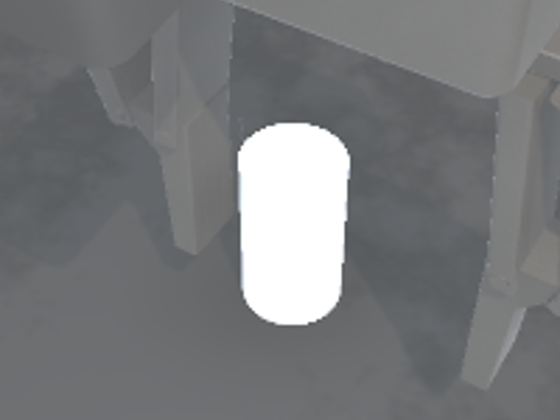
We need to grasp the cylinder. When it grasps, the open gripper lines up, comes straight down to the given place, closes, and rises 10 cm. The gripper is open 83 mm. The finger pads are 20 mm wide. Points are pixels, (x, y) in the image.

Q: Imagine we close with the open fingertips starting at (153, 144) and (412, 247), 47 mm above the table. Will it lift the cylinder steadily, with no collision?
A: Yes.
